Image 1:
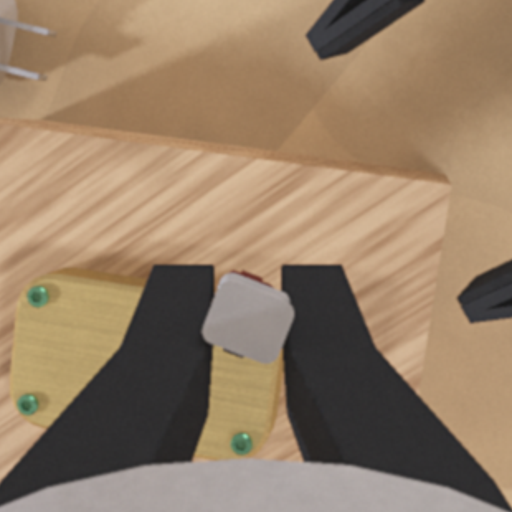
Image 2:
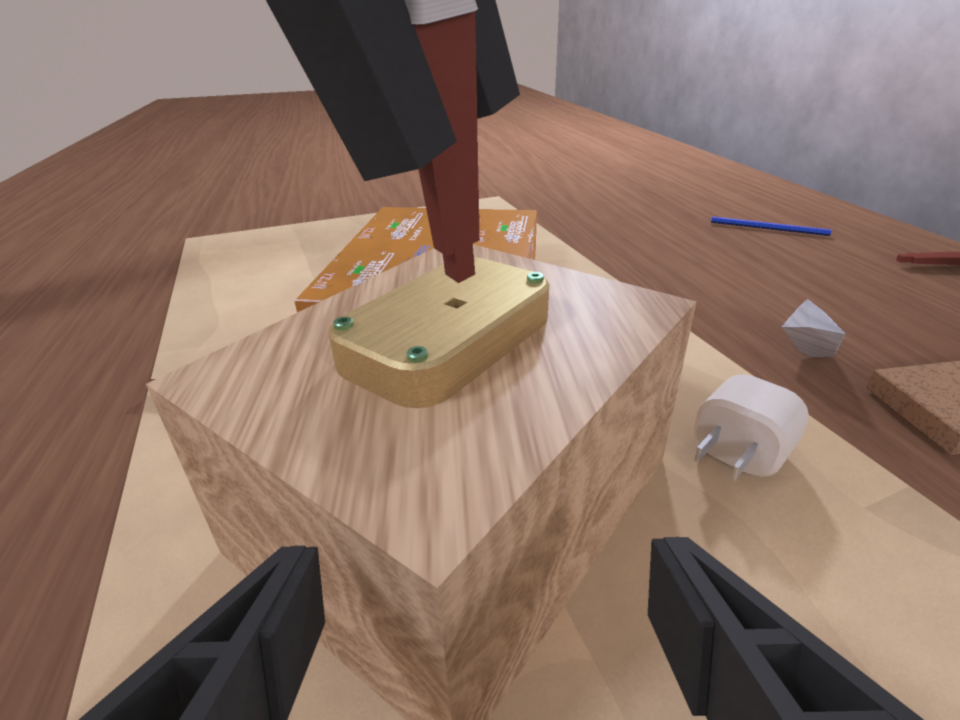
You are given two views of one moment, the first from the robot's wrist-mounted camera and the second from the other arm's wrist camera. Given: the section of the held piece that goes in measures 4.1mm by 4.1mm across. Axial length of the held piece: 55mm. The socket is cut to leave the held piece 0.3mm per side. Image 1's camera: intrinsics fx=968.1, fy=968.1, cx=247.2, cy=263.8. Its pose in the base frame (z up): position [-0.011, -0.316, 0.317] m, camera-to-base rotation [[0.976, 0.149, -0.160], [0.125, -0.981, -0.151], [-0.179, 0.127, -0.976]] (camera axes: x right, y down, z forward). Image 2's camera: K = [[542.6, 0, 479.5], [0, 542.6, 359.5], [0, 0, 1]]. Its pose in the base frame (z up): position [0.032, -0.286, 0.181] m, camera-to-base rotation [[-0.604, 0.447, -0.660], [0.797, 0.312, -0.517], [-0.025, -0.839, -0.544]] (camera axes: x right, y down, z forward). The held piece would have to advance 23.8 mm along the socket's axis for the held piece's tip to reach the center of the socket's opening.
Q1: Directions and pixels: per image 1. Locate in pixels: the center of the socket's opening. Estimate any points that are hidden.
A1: (137, 356)

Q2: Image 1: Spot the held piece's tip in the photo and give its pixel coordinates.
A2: (248, 283)

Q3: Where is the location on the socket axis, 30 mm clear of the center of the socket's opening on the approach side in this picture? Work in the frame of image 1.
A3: (91, 391)

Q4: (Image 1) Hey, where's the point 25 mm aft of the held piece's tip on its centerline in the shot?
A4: (248, 297)

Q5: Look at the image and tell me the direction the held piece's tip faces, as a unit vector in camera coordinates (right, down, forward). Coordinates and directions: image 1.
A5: [0.00, -0.07, 1.00]

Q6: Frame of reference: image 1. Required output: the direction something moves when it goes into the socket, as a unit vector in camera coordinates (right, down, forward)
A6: [0.18, -0.13, 0.98]

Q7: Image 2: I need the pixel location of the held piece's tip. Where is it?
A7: (460, 275)

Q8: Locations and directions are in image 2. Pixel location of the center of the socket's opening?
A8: (455, 302)

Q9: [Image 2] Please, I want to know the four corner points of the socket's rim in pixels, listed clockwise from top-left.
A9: (443, 303), (454, 297), (468, 301), (457, 308)

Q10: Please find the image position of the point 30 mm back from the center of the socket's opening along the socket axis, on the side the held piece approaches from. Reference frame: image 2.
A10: (449, 189)

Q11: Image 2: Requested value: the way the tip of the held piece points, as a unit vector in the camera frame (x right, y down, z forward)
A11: [0.06, 0.72, 0.69]

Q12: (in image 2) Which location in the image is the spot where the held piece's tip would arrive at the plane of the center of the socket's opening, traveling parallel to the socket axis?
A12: (465, 378)

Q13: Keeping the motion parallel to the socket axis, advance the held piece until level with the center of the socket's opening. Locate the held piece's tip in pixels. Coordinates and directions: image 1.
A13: (268, 267)

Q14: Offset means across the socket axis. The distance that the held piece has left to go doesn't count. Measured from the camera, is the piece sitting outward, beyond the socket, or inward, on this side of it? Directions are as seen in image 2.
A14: Inward

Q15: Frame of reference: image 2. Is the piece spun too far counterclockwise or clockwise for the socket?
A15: Clockwise

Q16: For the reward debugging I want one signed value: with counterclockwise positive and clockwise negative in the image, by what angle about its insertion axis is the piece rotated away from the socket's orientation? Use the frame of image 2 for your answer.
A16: -14°

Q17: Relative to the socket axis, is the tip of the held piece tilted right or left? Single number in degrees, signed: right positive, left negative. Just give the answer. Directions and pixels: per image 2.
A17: 3

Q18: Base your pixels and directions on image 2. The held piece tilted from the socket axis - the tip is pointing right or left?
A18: right

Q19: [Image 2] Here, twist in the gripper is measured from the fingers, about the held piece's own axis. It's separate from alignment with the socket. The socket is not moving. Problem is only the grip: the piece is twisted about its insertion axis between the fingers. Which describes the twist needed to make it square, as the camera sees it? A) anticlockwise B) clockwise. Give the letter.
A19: A

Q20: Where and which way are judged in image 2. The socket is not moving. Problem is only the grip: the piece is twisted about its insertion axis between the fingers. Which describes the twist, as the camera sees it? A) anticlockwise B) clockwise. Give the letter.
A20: B

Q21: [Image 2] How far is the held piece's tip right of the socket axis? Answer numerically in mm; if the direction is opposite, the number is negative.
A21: 1.3

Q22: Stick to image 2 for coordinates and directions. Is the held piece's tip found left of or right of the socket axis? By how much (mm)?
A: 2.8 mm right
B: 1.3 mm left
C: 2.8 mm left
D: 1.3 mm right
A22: D

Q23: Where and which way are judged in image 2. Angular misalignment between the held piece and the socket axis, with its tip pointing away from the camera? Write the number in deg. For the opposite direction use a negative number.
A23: 10

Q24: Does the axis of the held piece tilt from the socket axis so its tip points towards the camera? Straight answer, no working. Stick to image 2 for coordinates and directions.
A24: no

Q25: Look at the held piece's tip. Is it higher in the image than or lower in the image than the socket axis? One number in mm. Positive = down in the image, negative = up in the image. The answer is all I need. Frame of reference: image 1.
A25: -20.5
